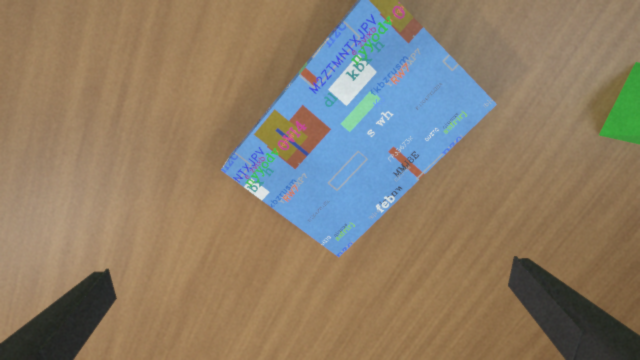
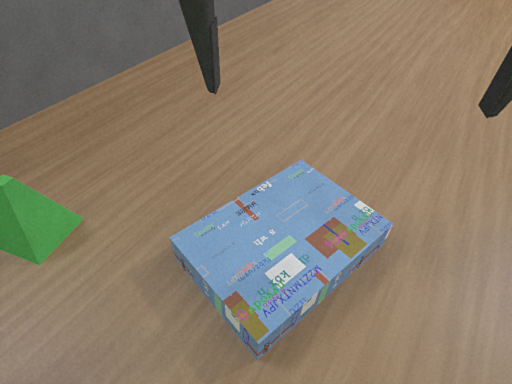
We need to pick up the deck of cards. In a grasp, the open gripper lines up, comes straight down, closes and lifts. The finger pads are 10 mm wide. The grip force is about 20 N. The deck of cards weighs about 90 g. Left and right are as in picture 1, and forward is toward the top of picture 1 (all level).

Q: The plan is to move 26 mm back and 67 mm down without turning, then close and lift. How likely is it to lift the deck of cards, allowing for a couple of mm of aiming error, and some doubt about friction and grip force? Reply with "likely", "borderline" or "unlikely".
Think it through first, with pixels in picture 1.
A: Open fingertips: (197, 237) and (427, 231)
Their height above the table: 15 mm
Way in: clear.
The fingers overlap it by 4 mm from their tips.
They meet a corner or a slope.
That's too steep for friction to hold.
Answer: unlikely
